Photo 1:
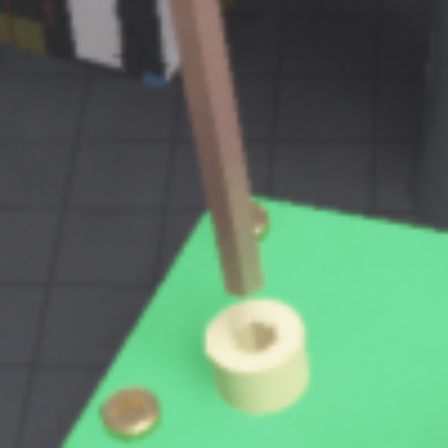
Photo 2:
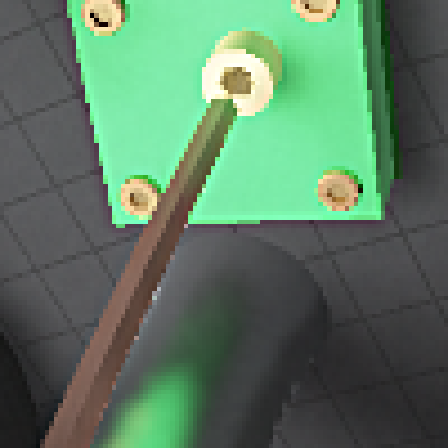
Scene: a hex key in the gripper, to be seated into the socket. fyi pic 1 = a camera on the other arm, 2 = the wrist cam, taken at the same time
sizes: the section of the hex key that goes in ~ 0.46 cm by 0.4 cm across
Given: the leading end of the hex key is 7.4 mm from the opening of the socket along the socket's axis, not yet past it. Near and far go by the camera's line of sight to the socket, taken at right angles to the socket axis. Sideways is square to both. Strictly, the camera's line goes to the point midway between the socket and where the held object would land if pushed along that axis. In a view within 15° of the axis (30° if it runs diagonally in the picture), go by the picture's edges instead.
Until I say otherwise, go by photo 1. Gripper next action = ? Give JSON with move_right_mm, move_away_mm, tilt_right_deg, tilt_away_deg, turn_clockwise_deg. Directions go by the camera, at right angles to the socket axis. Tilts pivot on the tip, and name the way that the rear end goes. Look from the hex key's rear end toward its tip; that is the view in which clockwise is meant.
{"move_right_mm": 0.0, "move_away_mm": 0.0, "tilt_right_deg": 0, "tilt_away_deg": 0, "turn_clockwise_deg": 0}
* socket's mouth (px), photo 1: (253, 335)
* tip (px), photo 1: (244, 284)
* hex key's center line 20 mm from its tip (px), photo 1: (215, 124)
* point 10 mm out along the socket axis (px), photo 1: (240, 264)
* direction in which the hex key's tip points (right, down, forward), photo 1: [0.18, 0.65, 0.74]
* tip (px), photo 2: (223, 109)
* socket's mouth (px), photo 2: (236, 83)
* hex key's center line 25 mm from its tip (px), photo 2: (172, 212)
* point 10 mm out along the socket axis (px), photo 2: (218, 119)
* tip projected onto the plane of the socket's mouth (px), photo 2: (236, 83)
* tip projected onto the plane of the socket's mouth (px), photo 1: (253, 335)
